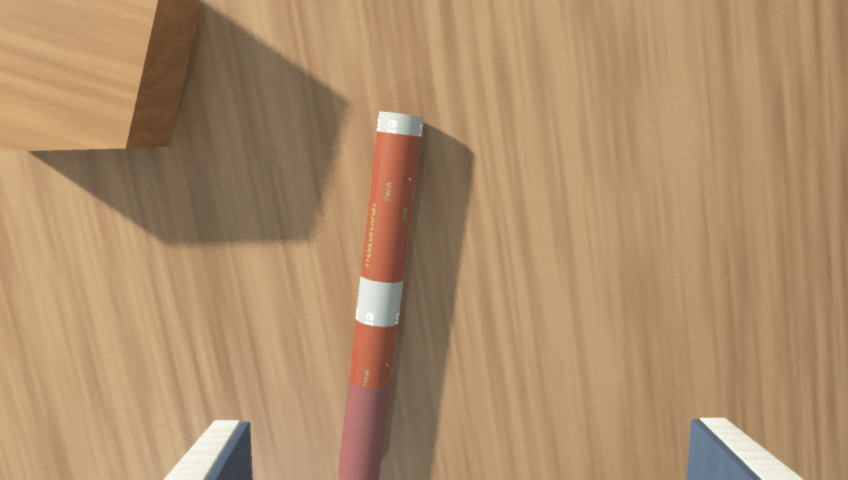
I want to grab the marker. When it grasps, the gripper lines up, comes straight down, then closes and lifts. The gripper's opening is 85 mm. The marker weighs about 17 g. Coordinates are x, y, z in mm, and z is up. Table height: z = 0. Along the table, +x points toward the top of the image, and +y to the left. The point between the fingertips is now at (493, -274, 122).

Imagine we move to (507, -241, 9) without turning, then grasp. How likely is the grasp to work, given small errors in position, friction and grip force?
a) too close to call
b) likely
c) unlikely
a
